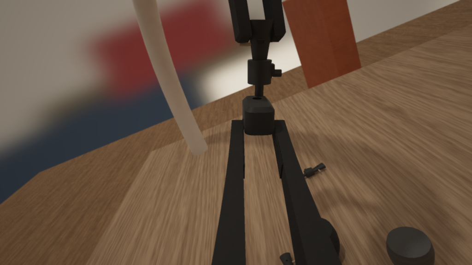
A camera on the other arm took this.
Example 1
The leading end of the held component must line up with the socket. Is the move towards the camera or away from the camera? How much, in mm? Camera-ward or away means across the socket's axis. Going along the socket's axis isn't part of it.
Can't tell exactly from this view: probably between 10.0 mm towards and 1.0 mm away. A closer look or another angle would help.
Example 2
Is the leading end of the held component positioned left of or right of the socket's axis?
Right
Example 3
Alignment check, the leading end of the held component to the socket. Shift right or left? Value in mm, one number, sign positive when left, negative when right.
1.2
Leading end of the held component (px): (259, 95)
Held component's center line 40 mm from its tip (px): (260, 27)
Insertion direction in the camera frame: [0.01, 0.94, 0.35]
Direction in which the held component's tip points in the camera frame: [0.01, 0.94, 0.35]
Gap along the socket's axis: 1.5 mm
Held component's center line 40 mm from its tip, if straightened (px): (260, 27)
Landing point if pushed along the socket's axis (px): (259, 98)
